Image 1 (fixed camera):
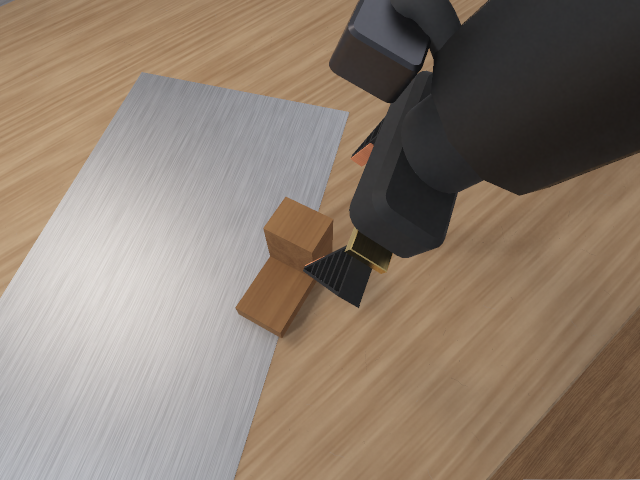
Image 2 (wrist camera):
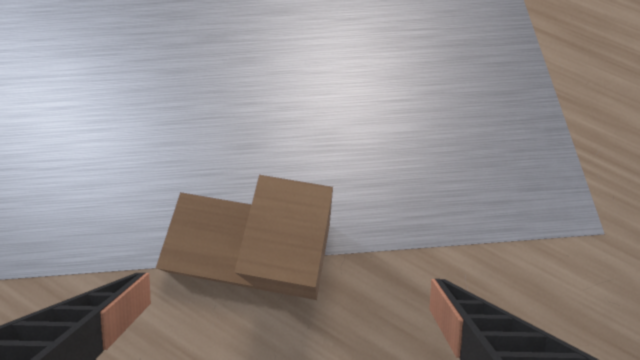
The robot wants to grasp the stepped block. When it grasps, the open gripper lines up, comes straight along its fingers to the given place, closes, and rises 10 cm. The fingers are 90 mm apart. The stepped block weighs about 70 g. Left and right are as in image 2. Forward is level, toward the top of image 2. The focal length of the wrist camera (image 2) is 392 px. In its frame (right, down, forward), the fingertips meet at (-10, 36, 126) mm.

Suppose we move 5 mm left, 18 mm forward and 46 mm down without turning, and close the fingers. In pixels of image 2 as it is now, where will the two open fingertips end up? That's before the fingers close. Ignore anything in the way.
(187, 256) and (388, 260)

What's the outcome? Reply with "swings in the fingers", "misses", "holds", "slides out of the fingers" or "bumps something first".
holds
